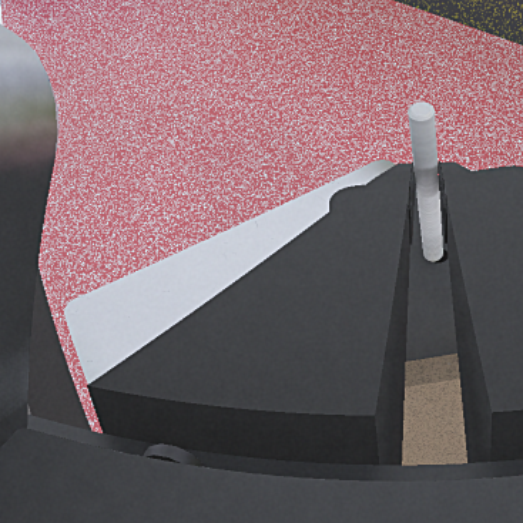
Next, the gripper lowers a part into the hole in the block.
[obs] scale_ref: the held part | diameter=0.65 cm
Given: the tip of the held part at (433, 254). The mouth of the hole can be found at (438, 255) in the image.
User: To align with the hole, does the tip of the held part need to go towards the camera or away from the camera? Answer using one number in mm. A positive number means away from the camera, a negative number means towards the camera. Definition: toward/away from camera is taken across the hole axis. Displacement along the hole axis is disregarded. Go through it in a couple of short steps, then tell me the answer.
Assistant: Tip at (433, 254), hole at (438, 255)
Gap along the axis ≈ 0.8 mm
Pushed straight in, it lands at (433, 255)
Its miss has a component of 0.4 px towards the camera
Scale that way ≈ 2.05 px/mm
Offset = 0.4 / 2.05 = 0.2 mm
Answer: 0.2
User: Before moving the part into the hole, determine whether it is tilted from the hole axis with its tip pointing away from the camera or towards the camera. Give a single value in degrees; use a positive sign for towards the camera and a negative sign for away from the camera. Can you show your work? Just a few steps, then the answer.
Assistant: If it were straight, the part would be seen about 46° from end-on
It's seen about 30° from end-on
Its top leans 46 - 30 = 16° towards the camera, so its tip points away from the camera
Answer: -16
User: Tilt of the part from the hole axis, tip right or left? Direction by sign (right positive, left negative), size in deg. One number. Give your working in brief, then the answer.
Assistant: Tip at (433, 254)
50 mm back along its center line: (425, 158)
If it were straight, that would be at (430, 126)
The difference has a component of 5.5 px left
At about 3.65 px/mm, that's 5.5 / 3.65 = 1.5 mm
Its top leans asin(1.5 / 50) = 2° that way, so its tip points right
Answer: 2
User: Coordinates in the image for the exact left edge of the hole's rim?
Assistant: (427, 255)
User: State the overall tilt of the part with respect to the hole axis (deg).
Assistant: 16°
